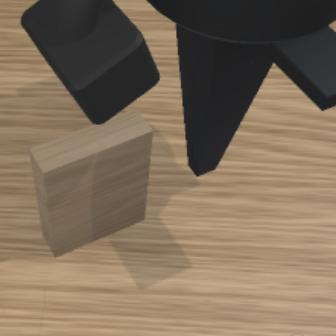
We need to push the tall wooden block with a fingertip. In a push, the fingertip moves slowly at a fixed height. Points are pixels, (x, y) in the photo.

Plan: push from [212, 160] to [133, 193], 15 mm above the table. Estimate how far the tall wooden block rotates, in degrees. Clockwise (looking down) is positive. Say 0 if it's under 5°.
0
